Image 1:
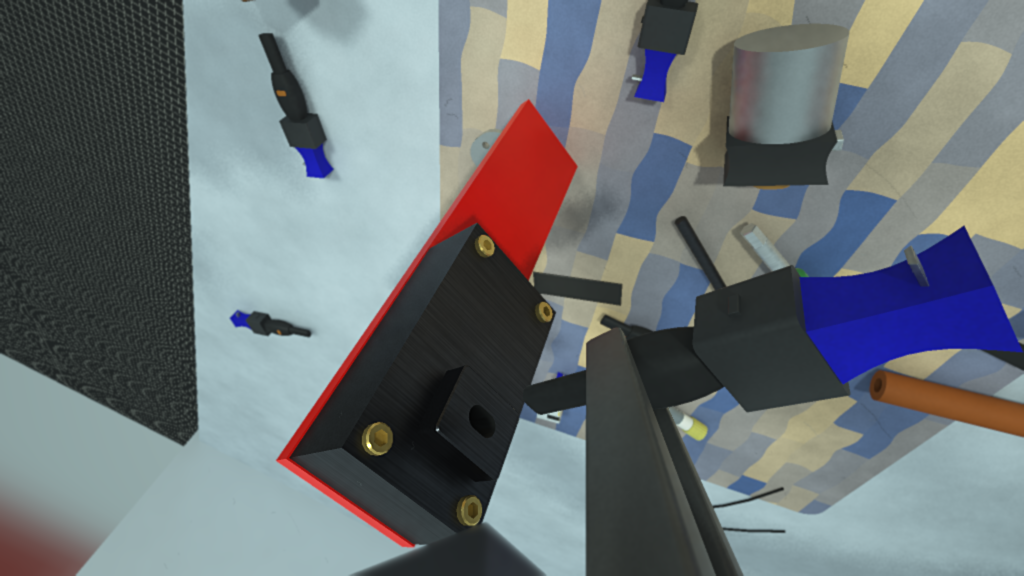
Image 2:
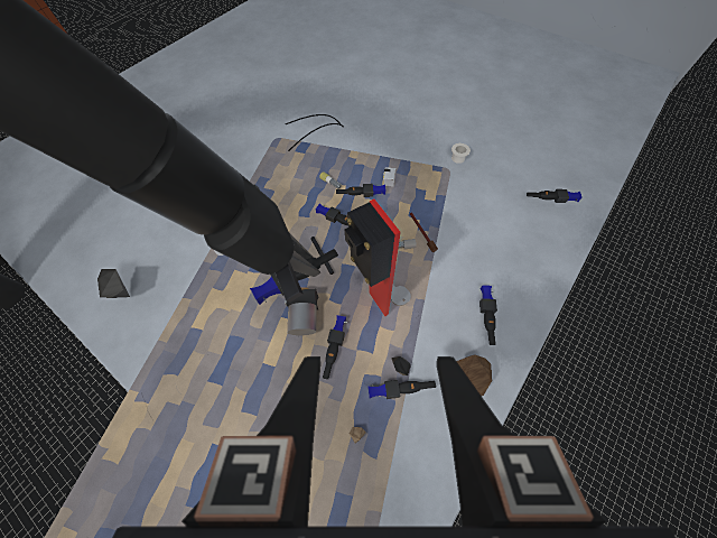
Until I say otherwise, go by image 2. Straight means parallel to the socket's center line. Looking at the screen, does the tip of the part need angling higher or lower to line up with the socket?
Lower
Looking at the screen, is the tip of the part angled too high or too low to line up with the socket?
Too high
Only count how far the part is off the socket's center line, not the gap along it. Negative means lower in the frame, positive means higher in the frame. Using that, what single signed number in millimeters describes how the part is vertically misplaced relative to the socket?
-1.4 mm
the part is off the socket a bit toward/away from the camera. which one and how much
away, 3.4 mm
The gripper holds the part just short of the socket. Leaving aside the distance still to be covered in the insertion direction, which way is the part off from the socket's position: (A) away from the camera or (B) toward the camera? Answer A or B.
A
